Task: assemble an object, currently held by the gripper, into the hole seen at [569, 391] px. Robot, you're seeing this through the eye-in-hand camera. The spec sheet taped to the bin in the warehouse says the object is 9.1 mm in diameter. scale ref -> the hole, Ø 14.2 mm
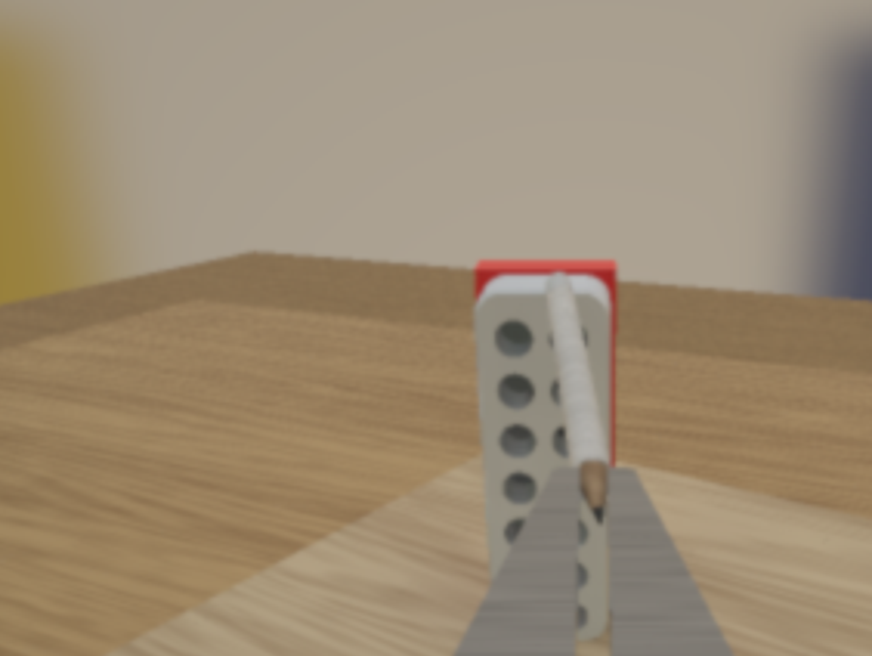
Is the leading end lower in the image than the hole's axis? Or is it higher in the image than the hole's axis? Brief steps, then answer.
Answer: Leading end at (558, 284), hole at (569, 391)
Gap along the axis ≈ 5.8 mm
Pushed straight in, it lands at (558, 281)
Its miss has a component of 110.2 px up in the image
Scale that way ≈ 2.69 px/mm
Offset = 110.2 / 2.69 = 41.0 mm
Answer: higher
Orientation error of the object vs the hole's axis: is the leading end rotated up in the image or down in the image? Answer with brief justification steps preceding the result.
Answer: Leading end at (558, 284)
50 mm back along its center line: (568, 343)
If it were straight, that would be at (551, 318)
The difference has a component of 25.1 px down in the image
At about 3.32 px/mm, that's 25.1 / 3.32 = 7.6 mm
Its rear end leans asin(7.6 / 50) = 9° that way, so its leading end points up in the image
Answer: up
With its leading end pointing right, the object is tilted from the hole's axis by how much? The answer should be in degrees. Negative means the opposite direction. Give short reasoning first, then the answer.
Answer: Leading end at (558, 284)
50 mm back along its center line: (568, 343)
If it were straight, that would be at (551, 318)
The difference has a component of 16.3 px right
At about 3.36 px/mm, that's 16.3 / 3.36 = 4.9 mm
Its rear end leans asin(4.9 / 50) = 6° that way, so its leading end points left
Answer: -6
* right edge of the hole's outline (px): (588, 391)
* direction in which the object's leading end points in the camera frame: [-0.10, -0.55, 0.83]
